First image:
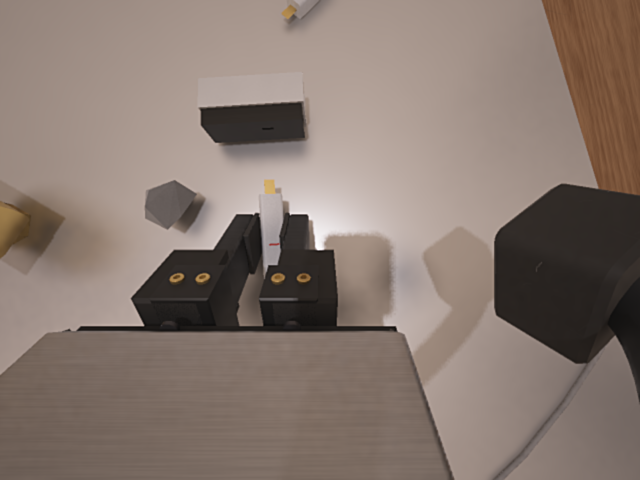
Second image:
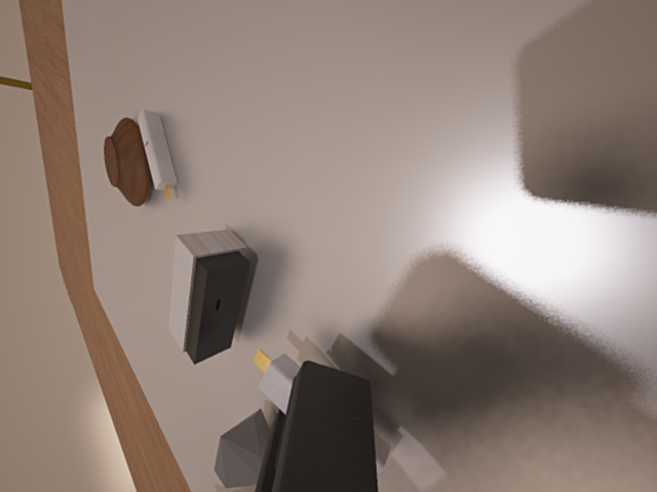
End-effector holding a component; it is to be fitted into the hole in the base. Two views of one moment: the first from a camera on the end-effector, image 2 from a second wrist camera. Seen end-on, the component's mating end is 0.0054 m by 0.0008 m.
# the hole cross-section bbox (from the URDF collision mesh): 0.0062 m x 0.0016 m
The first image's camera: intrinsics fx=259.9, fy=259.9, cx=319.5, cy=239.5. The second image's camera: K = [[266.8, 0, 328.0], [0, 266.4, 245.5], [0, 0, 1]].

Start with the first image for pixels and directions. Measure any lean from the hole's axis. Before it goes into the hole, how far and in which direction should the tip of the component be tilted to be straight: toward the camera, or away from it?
8° away from the camera
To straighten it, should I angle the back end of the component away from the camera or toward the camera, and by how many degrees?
Toward the camera, 8 degrees
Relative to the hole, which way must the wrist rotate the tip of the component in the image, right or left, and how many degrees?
Right, 2 degrees
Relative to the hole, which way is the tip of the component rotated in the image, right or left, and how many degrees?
Left, 2 degrees
